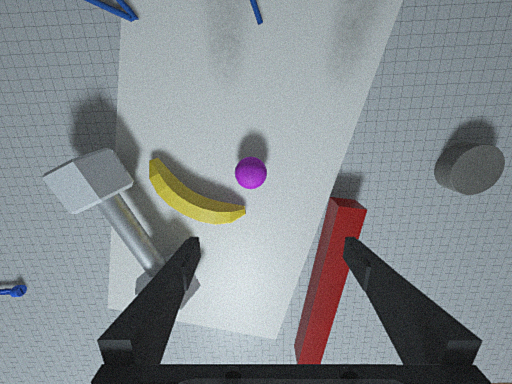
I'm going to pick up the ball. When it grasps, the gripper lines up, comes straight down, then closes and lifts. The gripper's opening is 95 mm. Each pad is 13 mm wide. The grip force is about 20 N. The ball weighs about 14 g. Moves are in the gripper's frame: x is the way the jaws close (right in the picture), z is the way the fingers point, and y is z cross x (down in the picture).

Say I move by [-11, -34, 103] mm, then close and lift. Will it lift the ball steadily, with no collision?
Yes
